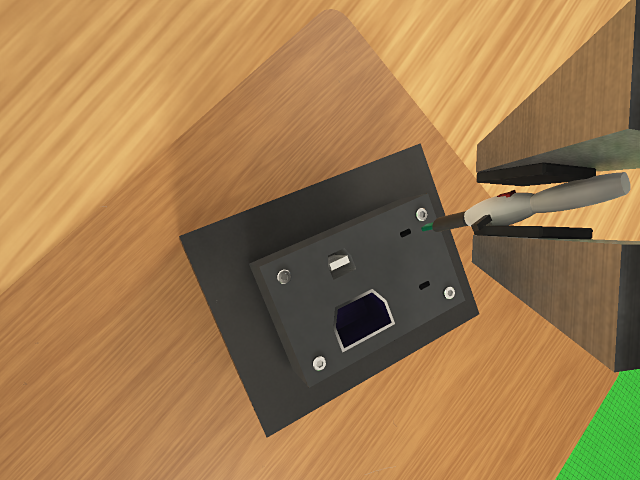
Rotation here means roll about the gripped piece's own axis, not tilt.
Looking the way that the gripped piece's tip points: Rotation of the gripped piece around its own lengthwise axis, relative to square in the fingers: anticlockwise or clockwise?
Anticlockwise
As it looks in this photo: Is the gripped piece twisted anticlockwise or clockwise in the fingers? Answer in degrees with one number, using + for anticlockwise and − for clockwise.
22
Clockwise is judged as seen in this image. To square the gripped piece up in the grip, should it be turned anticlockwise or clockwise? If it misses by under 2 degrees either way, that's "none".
Clockwise
